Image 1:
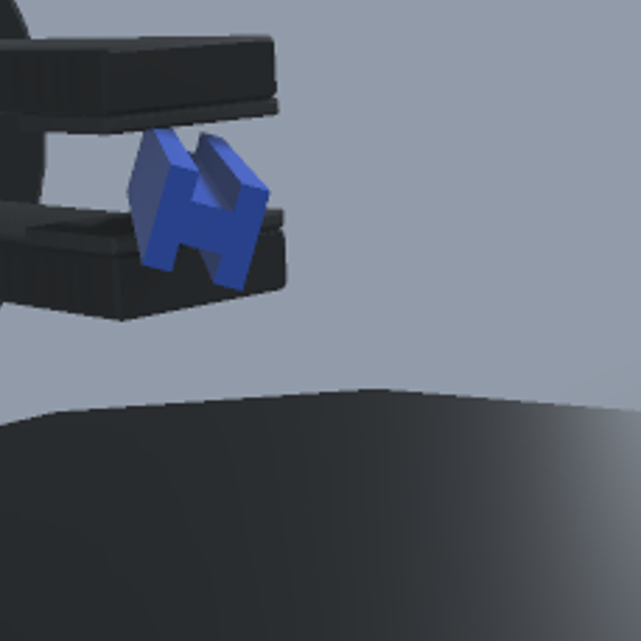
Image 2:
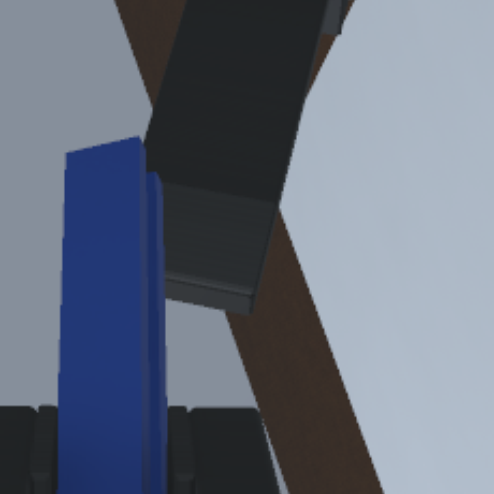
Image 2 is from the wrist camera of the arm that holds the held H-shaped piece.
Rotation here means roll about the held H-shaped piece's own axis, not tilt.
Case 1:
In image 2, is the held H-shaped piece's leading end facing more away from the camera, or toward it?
away
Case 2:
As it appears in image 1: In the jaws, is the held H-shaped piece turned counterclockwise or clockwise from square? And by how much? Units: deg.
clockwise, 19.0°
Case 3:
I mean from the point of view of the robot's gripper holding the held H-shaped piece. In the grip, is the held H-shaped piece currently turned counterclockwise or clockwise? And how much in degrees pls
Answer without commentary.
counterclockwise, 19.0°
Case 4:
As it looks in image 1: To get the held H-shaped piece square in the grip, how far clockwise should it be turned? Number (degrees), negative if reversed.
-19.0
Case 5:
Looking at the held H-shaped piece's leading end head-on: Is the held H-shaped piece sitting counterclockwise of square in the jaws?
no
